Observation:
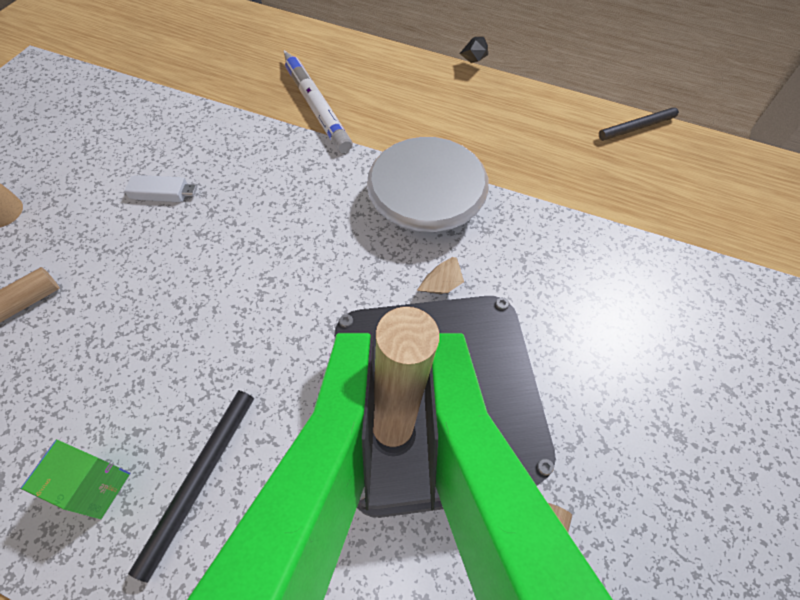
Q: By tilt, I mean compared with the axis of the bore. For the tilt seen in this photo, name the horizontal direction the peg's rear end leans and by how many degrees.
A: Right, 3°
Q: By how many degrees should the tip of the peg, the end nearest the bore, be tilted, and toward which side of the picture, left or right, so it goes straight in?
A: 3° to the right
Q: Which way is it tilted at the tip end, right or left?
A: left
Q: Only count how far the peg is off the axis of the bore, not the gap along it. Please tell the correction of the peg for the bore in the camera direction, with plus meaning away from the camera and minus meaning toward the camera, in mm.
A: +5.0 mm
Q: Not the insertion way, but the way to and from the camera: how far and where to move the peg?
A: 5.0 mm farther from the camera
